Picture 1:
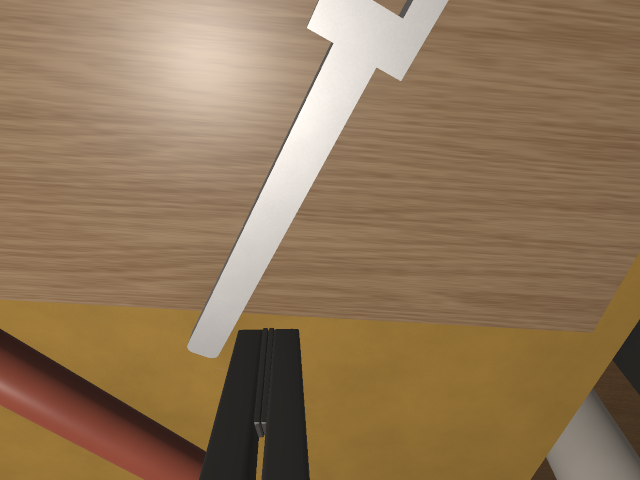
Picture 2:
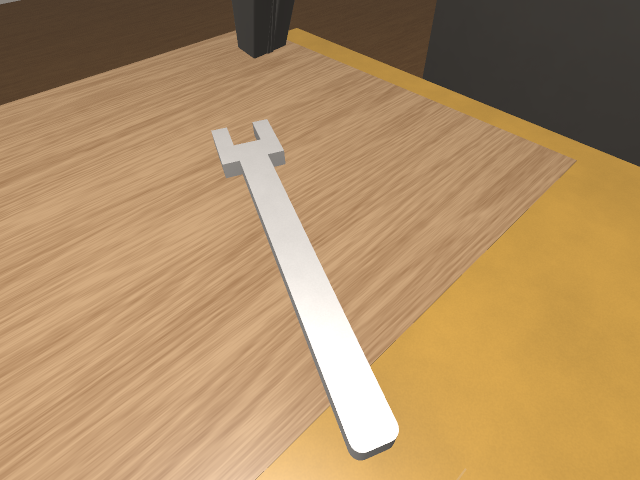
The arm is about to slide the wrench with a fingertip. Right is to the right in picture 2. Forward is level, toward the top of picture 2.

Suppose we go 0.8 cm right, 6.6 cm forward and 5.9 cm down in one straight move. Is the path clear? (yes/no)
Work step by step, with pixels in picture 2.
Path of the gripper's tip: (262, 47) to (299, 106)
Height above the table: 10.2 cm to 4.3 cm
Nothing is in the way.
Answer: yes
